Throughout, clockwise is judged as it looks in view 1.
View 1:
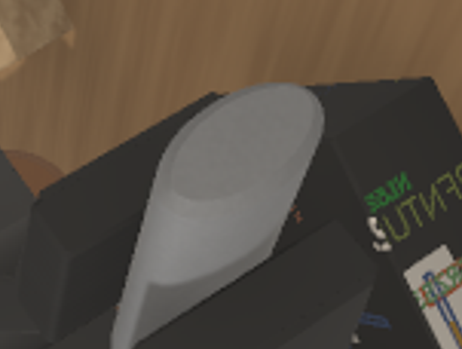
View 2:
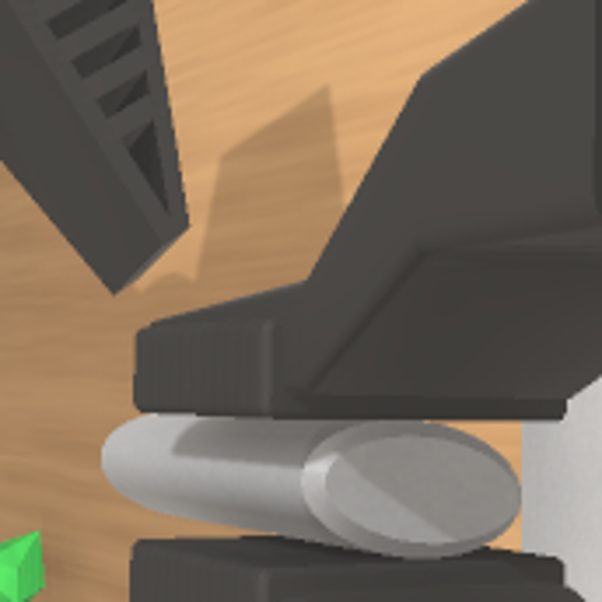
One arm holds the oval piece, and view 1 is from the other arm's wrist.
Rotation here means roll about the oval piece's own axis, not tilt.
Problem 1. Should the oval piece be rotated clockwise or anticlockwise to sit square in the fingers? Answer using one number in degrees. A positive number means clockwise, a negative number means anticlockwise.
5
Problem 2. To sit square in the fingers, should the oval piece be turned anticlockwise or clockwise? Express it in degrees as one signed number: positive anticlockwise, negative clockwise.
-5
